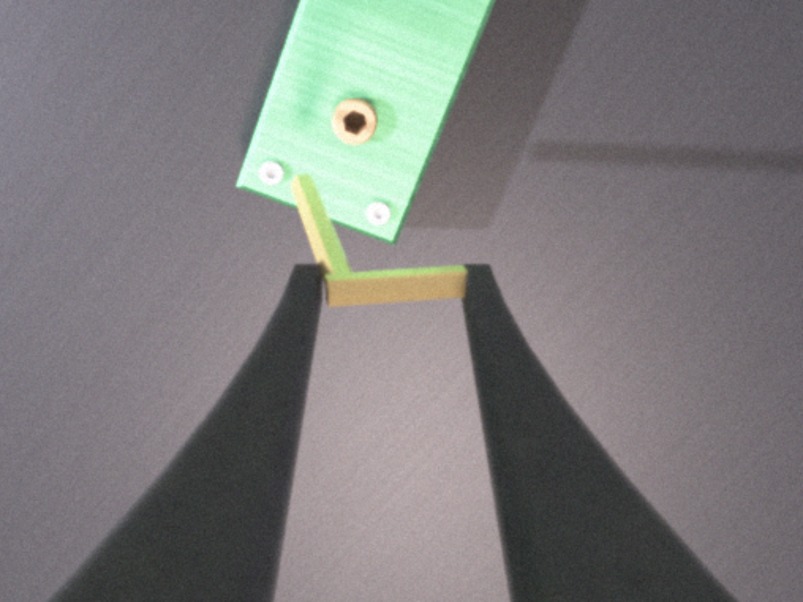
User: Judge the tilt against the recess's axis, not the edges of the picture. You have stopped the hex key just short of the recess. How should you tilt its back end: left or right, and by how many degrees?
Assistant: Left, 10.9°
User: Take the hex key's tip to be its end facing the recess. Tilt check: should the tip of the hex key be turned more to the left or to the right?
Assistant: right
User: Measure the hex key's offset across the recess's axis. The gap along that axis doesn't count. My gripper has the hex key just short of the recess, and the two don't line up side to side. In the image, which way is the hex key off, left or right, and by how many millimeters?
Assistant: Left, 9 mm
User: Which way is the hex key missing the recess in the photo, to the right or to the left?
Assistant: It's missing it to the left.
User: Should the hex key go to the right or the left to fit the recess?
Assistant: It should go to the right.
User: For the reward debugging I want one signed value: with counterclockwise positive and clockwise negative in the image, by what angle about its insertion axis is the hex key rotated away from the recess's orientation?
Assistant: 21.2°
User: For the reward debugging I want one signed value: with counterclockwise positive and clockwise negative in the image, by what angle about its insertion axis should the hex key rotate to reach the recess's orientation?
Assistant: -21.2°
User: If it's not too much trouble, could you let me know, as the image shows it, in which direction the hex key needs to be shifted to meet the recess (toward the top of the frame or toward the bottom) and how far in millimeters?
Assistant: Toward the top of the frame, 8 mm
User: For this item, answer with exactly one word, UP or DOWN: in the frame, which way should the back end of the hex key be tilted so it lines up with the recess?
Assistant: UP
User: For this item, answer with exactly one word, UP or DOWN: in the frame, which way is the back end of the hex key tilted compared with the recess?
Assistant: DOWN
